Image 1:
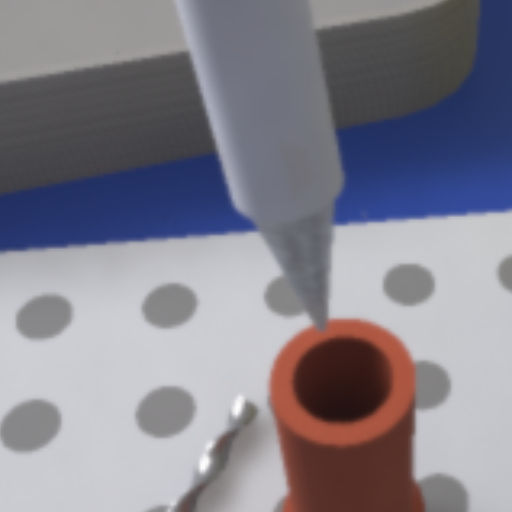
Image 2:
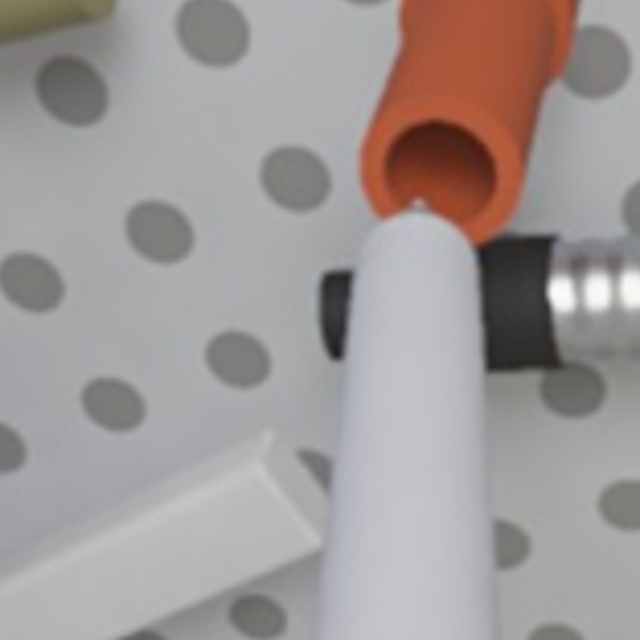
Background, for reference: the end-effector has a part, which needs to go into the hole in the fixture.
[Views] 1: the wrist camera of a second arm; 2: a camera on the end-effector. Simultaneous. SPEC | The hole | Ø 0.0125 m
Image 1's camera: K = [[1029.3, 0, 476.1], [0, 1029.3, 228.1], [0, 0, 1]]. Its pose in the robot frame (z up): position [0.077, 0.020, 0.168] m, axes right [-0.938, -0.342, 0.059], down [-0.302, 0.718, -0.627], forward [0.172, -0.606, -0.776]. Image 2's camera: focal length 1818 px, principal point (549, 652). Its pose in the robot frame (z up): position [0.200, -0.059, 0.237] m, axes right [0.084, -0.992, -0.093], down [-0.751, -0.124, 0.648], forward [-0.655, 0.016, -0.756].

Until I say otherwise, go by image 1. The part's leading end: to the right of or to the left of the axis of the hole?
left
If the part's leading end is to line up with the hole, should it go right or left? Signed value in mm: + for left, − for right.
-1.9
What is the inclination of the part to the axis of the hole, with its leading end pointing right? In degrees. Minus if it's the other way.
5
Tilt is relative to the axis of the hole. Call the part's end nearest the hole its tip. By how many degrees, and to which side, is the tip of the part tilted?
5° to the right
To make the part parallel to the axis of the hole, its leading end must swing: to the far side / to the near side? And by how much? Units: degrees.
far side, 12 degrees
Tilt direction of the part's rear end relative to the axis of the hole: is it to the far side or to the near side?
far side
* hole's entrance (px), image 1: (343, 379)
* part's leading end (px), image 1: (322, 328)
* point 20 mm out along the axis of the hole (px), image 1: (335, 284)
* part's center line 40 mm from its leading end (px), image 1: (247, 17)
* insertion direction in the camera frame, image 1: [-0.06, 0.63, 0.78]
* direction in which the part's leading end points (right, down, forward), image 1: [0.07, 0.76, 0.65]
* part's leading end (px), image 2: (418, 207)
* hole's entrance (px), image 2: (440, 174)
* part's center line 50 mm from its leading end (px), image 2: (413, 396)
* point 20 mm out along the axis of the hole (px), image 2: (412, 264)
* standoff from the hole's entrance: 11.4 mm
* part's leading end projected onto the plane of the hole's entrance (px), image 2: (433, 158)
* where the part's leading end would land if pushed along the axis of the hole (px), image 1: (327, 379)
